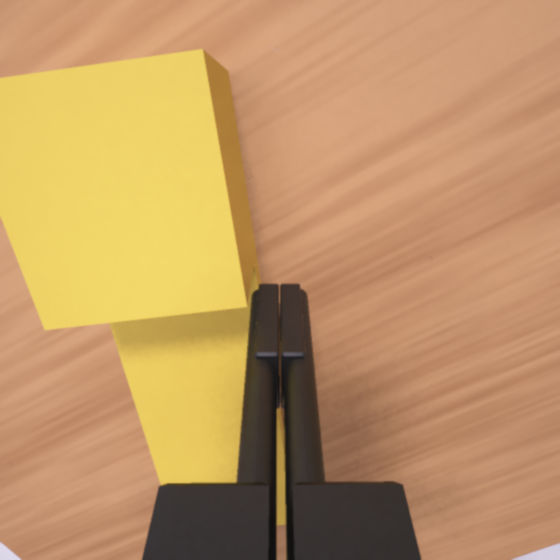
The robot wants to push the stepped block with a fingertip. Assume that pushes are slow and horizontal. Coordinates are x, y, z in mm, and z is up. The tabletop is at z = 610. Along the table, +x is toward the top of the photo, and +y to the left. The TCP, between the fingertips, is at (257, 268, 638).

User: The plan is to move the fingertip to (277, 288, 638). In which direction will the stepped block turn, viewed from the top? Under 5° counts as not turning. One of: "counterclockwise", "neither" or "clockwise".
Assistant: counterclockwise
